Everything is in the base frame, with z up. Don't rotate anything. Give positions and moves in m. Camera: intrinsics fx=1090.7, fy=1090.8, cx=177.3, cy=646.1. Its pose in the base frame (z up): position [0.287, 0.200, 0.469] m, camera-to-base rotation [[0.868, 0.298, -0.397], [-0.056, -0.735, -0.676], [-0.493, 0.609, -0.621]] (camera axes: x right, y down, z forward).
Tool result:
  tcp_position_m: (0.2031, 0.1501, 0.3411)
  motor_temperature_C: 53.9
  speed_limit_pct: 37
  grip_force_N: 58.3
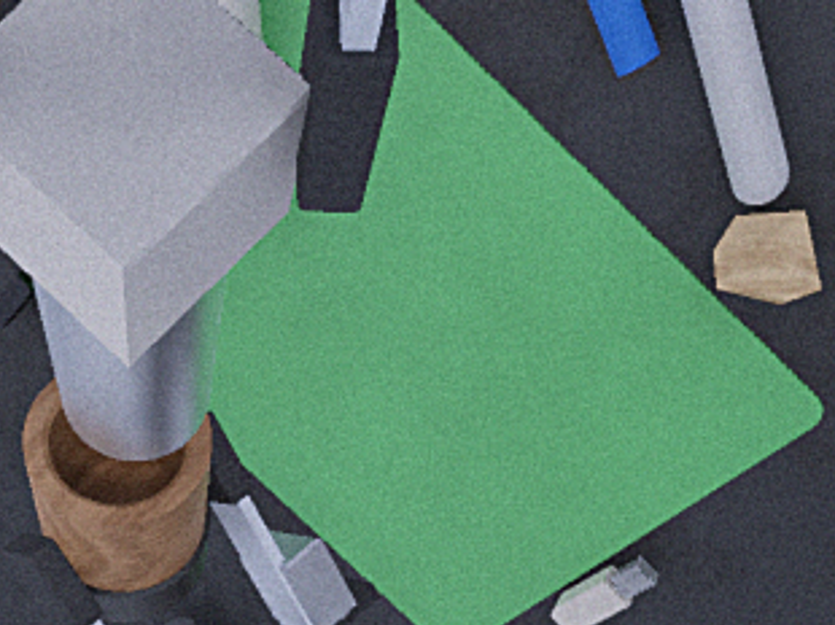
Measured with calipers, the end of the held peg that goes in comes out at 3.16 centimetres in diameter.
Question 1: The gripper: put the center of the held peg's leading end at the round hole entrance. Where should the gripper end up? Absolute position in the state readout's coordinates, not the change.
(0.1931, 0.1329, 0.3355)
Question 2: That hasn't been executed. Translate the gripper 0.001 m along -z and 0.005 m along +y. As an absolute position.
(0.2031, 0.1551, 0.3401)
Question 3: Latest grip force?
58.3 N
